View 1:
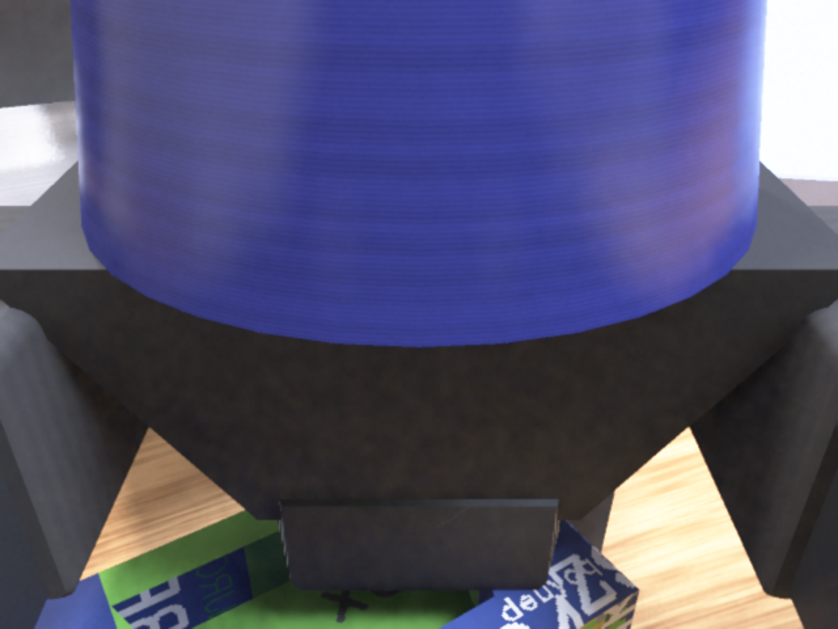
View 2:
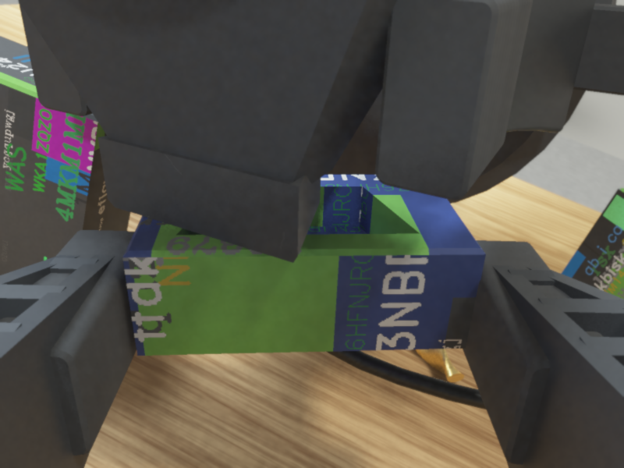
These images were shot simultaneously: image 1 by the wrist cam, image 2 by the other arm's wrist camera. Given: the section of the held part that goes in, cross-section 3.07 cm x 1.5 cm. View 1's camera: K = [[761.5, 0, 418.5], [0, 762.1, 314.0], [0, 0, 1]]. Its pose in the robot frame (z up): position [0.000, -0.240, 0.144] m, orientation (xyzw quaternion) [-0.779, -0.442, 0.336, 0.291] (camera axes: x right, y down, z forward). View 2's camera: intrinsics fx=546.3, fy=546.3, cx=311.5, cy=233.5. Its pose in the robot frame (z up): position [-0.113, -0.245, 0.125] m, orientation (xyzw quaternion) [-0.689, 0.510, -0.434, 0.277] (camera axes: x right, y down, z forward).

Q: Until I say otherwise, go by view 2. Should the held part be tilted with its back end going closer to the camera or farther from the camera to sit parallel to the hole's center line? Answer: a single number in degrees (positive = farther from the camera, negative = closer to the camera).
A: 0
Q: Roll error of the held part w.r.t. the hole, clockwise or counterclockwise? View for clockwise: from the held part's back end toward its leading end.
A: Clockwise
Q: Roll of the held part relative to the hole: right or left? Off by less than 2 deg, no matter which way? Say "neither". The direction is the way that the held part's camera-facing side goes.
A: Left
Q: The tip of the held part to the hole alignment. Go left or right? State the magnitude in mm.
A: 10 mm right
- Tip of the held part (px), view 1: (418, 524)
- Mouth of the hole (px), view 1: (332, 586)
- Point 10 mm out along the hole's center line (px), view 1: (324, 501)
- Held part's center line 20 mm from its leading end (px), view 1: (418, 343)
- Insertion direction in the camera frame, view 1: [0.00, 0.85, 0.53]
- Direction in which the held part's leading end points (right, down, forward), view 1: [0.00, 0.85, 0.53]
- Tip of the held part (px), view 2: (229, 212)
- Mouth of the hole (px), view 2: (297, 208)
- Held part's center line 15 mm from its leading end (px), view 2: (224, 106)
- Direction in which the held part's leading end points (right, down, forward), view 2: [-0.03, 0.88, 0.47]
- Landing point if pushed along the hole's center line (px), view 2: (229, 213)
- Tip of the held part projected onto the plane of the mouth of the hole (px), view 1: (418, 525)
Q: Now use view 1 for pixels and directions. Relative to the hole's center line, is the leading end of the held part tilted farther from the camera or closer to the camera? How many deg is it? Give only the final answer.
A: 0 deg
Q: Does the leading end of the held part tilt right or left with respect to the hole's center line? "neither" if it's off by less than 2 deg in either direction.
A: neither
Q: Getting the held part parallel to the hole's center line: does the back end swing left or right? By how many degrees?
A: 0 deg
